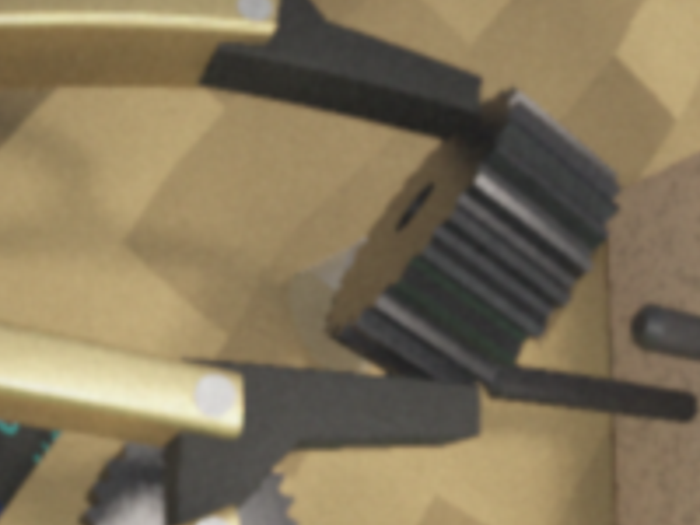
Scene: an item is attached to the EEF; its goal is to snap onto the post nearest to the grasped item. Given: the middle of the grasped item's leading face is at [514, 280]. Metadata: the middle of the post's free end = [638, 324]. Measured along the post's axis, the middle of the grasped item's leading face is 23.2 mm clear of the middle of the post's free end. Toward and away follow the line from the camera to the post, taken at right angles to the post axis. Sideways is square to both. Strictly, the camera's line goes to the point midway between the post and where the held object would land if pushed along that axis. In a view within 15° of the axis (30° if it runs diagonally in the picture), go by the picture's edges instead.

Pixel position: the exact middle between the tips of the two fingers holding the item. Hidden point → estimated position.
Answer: [460, 252]

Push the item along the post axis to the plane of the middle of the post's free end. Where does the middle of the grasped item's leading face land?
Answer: [636, 307]

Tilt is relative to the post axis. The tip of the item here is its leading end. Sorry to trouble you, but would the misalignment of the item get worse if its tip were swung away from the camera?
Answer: No

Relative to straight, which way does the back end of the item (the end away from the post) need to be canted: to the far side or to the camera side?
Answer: Camera side

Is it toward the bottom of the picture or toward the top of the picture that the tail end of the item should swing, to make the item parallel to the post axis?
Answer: down

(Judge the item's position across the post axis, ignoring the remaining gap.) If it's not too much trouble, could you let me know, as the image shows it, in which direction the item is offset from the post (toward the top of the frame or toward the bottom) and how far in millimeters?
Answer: Toward the top of the frame, 2.7 mm

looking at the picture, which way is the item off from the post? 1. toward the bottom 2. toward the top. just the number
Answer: 2

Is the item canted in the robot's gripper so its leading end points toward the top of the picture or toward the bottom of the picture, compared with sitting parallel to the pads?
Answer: down
